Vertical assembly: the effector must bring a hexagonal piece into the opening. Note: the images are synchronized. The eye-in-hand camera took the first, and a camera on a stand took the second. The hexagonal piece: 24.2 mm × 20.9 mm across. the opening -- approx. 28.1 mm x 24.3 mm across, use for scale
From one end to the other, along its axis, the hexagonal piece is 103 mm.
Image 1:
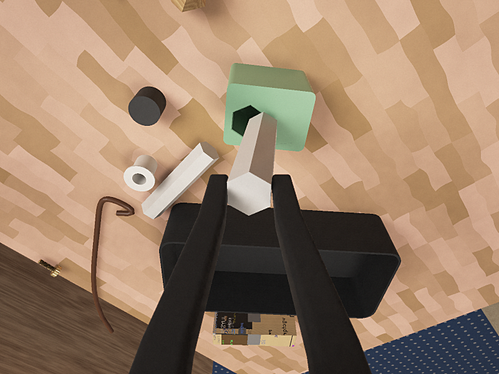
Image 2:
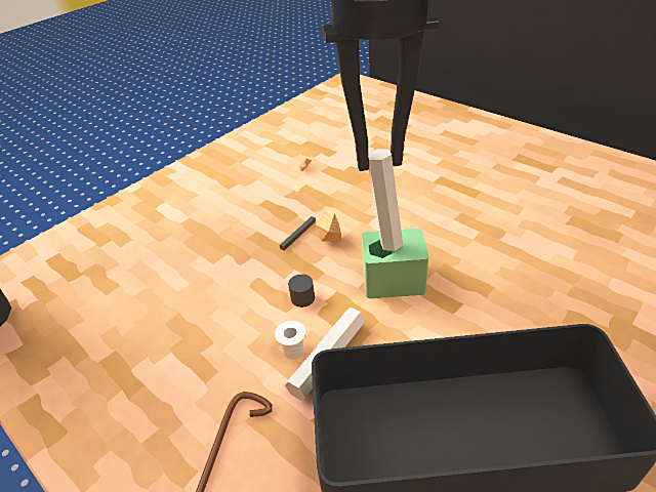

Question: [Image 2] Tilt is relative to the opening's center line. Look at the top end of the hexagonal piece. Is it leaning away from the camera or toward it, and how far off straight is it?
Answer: Away from the camera, 6 degrees
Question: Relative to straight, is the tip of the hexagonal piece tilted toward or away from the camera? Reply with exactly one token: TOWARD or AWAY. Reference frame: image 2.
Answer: TOWARD
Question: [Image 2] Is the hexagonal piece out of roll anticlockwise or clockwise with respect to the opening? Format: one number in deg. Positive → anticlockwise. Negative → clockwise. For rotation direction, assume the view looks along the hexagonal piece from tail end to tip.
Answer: 6
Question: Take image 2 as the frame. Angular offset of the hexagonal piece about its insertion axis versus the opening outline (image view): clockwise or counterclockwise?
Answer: counterclockwise
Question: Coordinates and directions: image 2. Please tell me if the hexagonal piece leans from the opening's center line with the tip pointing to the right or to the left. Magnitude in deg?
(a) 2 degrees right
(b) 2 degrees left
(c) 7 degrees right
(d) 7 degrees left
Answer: c
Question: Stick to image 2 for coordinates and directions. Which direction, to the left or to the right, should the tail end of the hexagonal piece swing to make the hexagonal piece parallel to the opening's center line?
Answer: right
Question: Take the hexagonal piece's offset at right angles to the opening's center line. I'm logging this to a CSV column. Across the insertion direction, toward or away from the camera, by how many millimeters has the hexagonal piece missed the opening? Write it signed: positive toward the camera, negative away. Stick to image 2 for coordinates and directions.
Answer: -1
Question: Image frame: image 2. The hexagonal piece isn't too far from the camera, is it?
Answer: Yes, it is.
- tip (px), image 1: (263, 127)
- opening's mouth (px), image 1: (248, 122)
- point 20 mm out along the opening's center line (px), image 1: (248, 134)
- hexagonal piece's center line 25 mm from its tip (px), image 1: (260, 138)
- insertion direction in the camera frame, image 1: [0.00, -0.58, 0.81]
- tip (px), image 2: (391, 244)
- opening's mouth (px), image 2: (381, 248)
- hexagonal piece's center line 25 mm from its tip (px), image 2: (389, 224)
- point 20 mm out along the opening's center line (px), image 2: (381, 234)
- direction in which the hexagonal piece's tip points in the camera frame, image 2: [0.19, 0.80, 0.57]
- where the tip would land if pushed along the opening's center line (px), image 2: (391, 248)
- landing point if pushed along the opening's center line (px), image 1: (262, 124)
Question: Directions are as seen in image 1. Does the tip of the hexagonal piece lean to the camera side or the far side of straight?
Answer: It leans to the far side, by 8°.
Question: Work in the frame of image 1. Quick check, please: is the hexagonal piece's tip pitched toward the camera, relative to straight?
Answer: No
